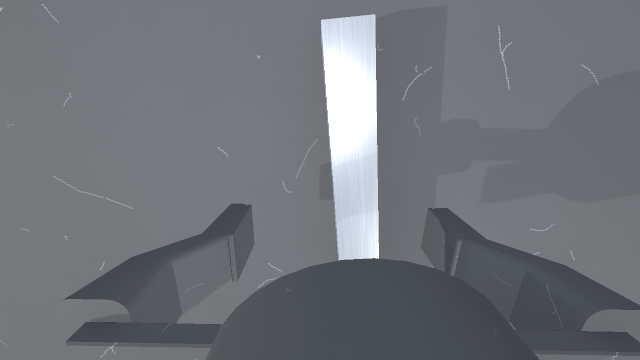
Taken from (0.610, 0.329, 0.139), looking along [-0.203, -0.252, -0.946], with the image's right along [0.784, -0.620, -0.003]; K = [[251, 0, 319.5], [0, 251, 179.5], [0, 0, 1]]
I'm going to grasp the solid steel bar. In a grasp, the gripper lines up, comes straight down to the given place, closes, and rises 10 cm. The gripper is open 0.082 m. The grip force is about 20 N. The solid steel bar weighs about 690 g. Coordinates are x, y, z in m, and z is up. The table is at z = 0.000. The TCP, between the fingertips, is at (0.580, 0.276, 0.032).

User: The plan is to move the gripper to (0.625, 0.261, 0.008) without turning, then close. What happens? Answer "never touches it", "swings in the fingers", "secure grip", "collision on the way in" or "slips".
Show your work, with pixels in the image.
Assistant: Open fingertips: (344, 177) and (494, 180)
Their height above the table: 0.008 m
Way in: a finger hits the solid steel bar at (344, 210).
Answer: collision on the way in

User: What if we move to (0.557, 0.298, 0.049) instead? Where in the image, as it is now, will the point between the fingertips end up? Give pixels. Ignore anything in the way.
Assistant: (265, 240)

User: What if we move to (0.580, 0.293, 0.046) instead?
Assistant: (316, 214)
